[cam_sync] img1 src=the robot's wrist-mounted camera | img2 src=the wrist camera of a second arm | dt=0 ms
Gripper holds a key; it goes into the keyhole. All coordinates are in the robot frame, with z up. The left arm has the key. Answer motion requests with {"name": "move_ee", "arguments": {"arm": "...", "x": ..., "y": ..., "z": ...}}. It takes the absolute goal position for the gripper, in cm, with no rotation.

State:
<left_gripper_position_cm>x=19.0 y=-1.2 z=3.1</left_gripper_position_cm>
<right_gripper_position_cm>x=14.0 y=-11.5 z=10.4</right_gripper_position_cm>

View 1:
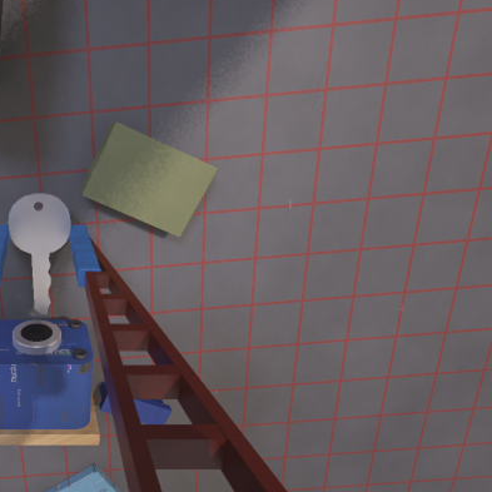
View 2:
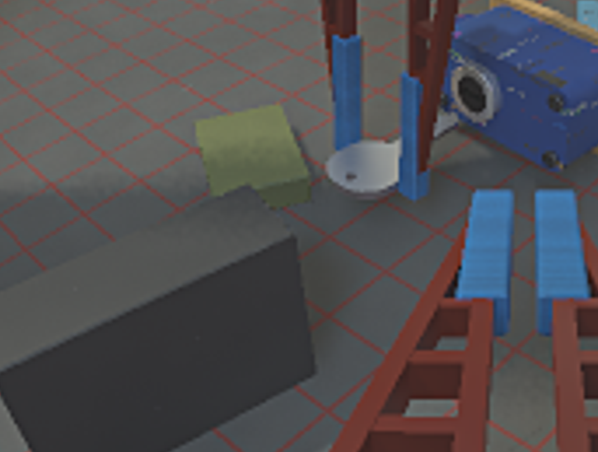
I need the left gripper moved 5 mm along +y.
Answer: {"name": "move_ee", "arguments": {"arm": "left", "x": 19.0, "y": -0.7, "z": 3.1}}
